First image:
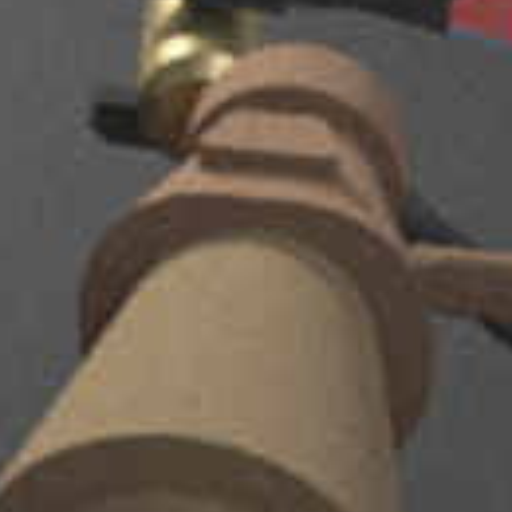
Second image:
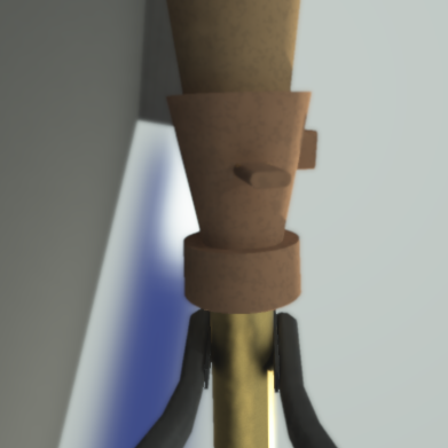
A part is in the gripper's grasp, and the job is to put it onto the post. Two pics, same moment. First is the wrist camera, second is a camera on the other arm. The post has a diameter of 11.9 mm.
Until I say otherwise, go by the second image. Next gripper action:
Tilt the part's back end 8 degrees toward the viewer, pivoting on its leading end. Move the part 9.3 mm away from the viewer. Then slide it straight on.
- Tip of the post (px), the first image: [200, 118]
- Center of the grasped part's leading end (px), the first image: [299, 143]
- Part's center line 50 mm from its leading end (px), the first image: [220, 474]
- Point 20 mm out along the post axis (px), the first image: [197, 226]
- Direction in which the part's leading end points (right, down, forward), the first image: [0.20, -0.26, 0.94]
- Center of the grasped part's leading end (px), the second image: [242, 292]
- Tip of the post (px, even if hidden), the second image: [241, 276]
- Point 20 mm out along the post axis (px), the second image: [239, 172]
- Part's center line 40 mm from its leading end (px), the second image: [235, 57]
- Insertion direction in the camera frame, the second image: [0.02, 0.99, 0.12]
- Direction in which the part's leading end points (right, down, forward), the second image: [0.03, 1.00, -0.03]
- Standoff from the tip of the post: 1.5 mm
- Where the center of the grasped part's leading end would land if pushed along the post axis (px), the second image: [242, 300]
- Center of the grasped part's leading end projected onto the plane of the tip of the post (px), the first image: [299, 136]
